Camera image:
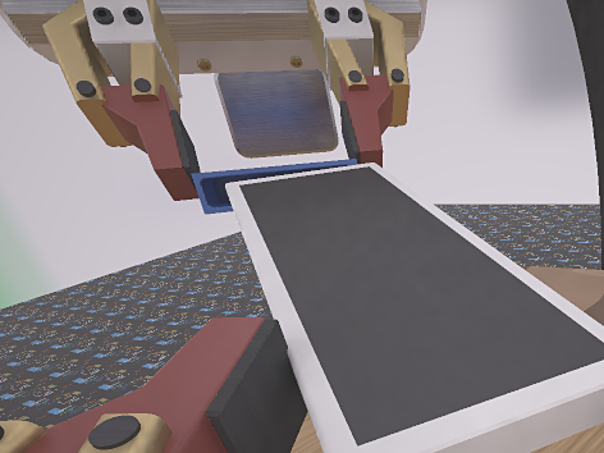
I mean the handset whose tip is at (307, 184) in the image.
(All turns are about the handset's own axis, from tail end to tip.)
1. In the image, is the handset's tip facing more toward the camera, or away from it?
away
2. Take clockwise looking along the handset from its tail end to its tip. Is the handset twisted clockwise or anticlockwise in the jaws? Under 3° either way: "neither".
neither
